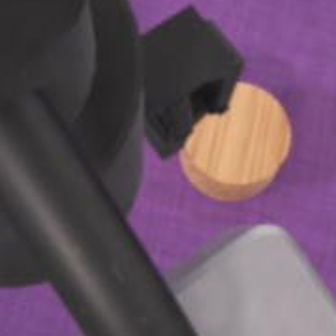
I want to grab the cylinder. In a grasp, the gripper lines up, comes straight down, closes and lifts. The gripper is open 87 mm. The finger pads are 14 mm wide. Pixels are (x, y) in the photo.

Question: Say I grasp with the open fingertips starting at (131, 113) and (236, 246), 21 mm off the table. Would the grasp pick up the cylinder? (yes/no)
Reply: no
